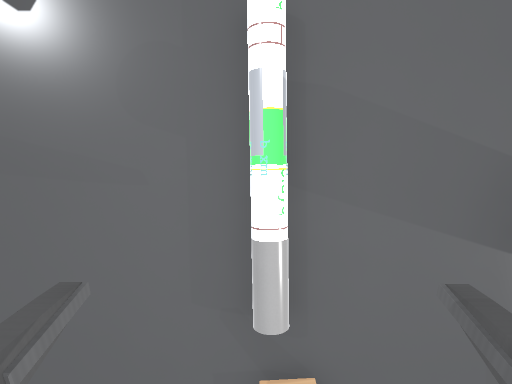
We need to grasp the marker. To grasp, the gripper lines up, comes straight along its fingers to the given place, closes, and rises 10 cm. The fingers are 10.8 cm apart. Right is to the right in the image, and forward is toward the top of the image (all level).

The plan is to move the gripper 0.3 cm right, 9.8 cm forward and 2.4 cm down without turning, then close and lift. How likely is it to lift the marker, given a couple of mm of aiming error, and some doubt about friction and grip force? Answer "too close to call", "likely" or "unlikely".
unlikely
